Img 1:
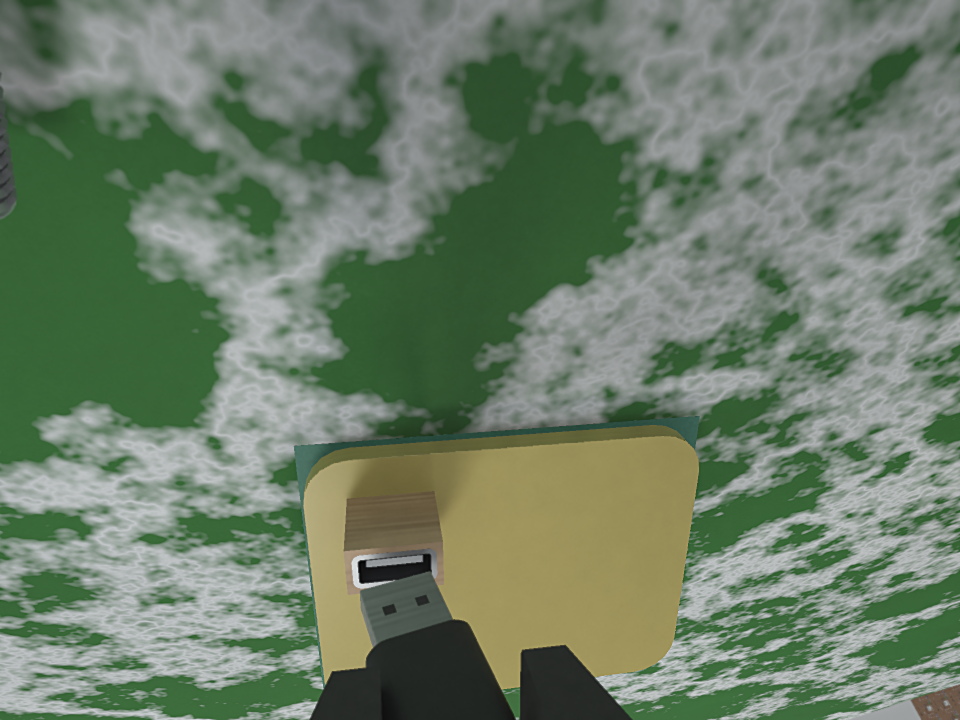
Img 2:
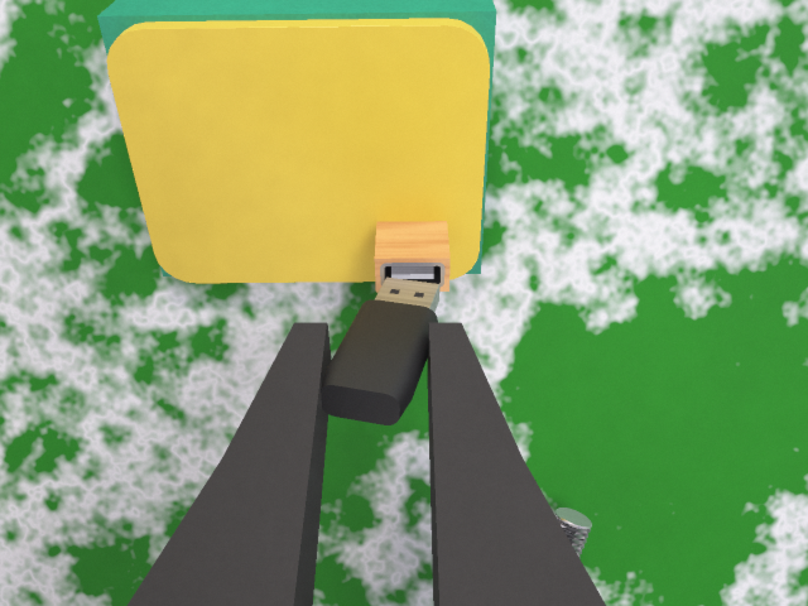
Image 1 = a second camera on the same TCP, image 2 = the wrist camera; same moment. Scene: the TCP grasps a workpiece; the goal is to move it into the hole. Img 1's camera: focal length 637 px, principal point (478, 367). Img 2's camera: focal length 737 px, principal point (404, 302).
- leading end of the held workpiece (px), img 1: (396, 589)
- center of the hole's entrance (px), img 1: (395, 568)
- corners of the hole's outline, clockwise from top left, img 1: (357, 560), (431, 552), (431, 576), (359, 584)
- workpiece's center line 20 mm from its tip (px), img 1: (436, 692)
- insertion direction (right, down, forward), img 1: [-0.16, -0.37, 0.92]
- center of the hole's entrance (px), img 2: (412, 275)
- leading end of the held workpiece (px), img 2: (412, 289)
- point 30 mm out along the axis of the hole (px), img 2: (413, 364)
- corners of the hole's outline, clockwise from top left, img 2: (384, 266), (440, 265), (440, 284), (384, 284)
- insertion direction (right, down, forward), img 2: [0.00, -0.60, 0.80]
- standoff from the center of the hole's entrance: 5.2 mm
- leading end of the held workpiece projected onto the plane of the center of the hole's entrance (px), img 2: (412, 275)
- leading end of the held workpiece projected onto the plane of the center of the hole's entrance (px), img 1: (394, 568)

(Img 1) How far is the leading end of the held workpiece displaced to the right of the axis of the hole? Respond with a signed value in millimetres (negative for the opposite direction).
0.0

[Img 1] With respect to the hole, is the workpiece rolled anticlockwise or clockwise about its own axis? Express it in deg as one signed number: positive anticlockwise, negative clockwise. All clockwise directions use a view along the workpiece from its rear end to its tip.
-1

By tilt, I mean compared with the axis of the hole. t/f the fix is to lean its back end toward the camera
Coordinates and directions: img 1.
true

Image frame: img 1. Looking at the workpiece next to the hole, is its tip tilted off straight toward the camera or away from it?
Its tip is tilted off toward the camera.

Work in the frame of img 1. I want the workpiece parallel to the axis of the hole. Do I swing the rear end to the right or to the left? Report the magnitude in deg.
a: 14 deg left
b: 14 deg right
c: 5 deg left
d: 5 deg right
a

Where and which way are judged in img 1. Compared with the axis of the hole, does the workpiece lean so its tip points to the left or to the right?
left
